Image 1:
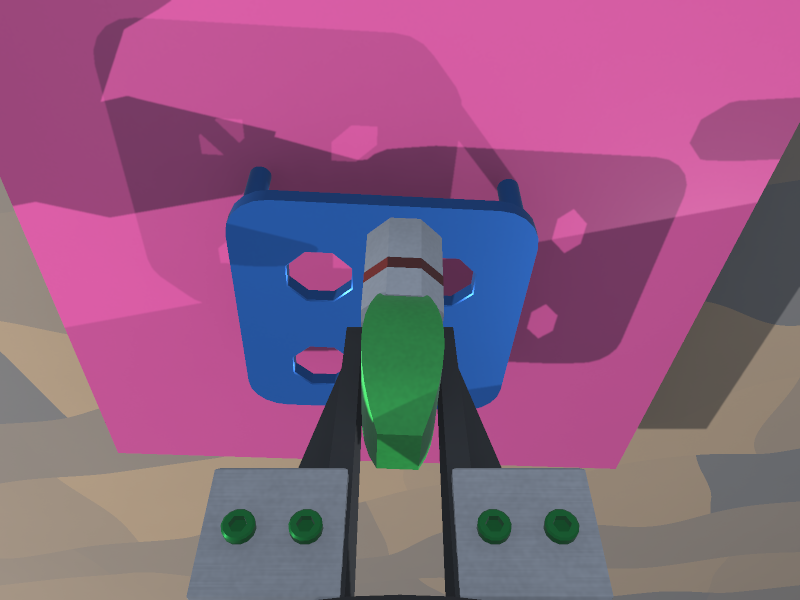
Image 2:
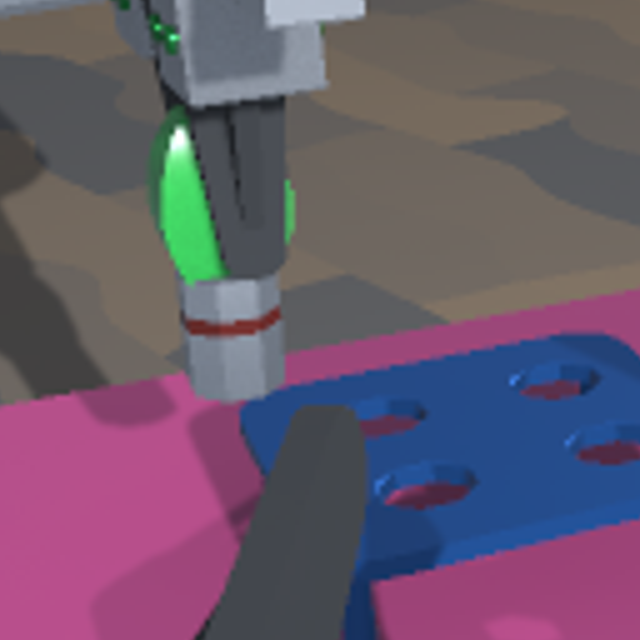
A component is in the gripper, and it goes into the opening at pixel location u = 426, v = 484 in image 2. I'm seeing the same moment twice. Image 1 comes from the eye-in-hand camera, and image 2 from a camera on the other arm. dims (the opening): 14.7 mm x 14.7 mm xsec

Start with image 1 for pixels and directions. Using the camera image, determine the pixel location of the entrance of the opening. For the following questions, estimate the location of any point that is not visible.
(319, 277)

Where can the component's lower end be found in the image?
(403, 245)

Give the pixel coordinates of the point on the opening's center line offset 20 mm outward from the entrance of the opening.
(311, 343)

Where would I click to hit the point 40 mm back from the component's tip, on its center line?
(399, 426)

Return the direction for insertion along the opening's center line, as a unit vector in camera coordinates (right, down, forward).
[0.00, -0.70, 0.71]

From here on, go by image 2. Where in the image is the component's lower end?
(236, 383)

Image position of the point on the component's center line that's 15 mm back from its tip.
(228, 294)

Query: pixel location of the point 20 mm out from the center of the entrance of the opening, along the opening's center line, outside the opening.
(414, 368)

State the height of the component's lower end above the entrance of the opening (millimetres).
15.4 mm

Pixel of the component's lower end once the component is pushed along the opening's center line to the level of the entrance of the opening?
(249, 471)

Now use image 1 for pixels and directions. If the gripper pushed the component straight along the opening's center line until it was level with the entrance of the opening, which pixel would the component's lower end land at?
(403, 197)

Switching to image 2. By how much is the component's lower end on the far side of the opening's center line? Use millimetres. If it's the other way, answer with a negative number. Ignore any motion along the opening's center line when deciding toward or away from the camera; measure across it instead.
13.2

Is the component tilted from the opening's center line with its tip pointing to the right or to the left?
left

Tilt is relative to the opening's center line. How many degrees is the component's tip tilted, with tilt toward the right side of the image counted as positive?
-3°

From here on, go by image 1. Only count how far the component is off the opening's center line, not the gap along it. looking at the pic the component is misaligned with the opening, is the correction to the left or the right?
to the left

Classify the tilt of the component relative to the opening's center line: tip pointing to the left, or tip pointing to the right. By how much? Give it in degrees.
right, 1 degree
